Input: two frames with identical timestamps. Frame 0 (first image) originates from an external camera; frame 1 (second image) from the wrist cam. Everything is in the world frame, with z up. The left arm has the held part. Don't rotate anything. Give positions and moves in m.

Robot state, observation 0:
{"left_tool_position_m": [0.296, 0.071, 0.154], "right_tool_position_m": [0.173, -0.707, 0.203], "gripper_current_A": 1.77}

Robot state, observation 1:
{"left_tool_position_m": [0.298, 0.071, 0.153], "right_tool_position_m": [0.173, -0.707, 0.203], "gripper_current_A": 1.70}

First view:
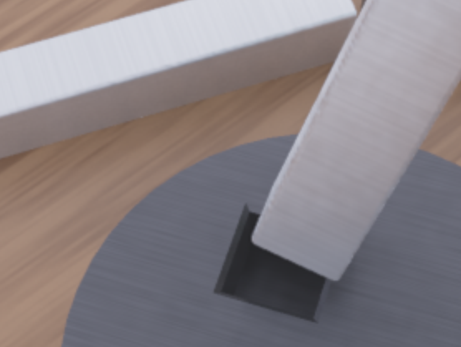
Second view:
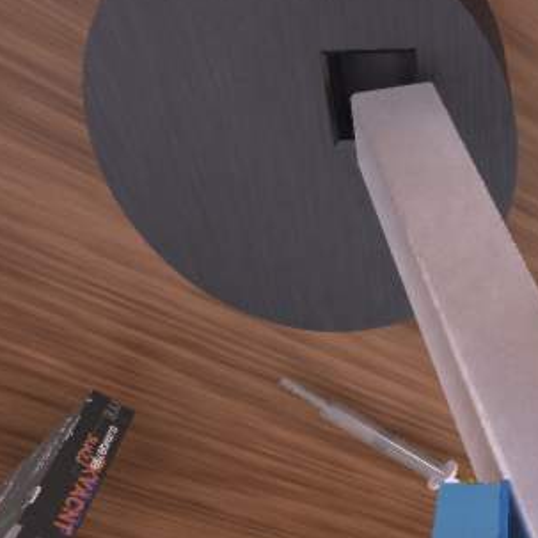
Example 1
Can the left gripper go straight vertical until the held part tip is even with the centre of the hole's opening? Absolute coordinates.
[0.298, 0.071, 0.146]
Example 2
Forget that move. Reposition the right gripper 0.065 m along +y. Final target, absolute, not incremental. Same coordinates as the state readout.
[0.173, -0.642, 0.203]
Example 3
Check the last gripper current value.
1.70 A
